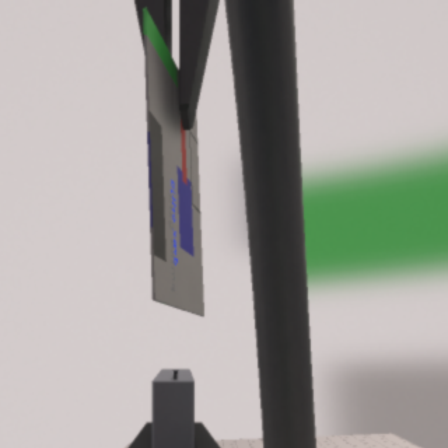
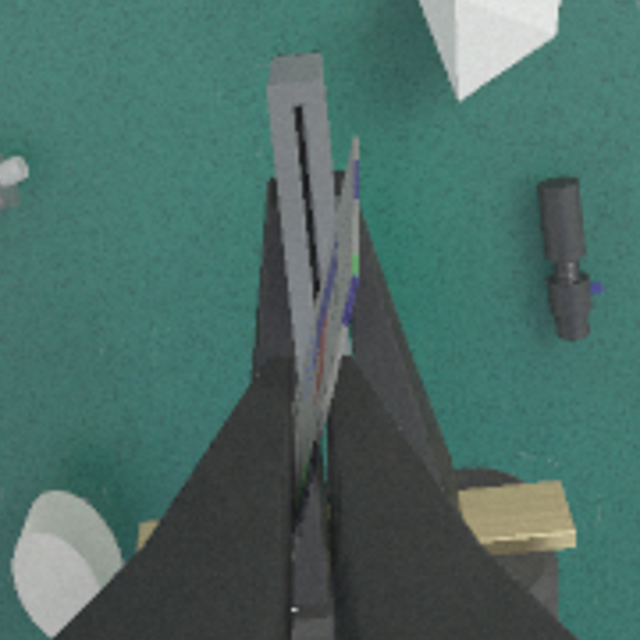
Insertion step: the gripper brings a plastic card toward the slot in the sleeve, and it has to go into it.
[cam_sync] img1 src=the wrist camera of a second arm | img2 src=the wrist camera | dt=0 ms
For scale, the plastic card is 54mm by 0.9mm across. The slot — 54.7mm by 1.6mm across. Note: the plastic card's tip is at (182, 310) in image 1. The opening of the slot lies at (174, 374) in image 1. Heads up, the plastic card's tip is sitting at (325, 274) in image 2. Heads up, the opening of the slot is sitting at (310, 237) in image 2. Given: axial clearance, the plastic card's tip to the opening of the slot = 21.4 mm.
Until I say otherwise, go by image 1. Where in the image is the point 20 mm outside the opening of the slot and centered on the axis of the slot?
(175, 314)
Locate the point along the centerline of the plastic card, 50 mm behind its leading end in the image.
(177, 163)
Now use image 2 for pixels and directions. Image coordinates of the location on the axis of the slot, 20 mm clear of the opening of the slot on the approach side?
(311, 269)
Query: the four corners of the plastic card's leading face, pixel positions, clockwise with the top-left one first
(352, 143), (357, 144), (299, 399), (295, 398)
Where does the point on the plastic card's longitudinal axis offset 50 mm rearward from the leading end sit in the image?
(316, 374)
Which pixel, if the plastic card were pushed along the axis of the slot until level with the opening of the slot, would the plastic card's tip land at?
(323, 239)
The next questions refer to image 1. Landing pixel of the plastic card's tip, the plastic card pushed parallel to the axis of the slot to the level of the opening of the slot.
(182, 374)
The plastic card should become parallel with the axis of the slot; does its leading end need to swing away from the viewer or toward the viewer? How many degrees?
away, 2 degrees
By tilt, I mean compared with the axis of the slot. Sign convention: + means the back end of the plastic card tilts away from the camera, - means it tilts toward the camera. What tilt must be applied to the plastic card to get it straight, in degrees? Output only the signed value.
-2
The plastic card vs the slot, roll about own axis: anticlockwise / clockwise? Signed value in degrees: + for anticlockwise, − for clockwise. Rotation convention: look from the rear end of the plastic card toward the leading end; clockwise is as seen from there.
-18
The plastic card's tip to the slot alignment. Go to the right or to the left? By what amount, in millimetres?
left, 2.5 mm
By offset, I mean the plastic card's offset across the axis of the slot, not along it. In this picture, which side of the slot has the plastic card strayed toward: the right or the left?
It has strayed toward the right.
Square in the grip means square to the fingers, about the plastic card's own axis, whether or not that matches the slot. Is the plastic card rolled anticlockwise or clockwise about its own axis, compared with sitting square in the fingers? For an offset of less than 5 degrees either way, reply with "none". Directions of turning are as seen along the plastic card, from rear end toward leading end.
clockwise
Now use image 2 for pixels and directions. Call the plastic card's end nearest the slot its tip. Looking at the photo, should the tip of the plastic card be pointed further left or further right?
It should be pointed further left.
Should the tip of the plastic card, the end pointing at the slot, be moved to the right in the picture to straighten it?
No
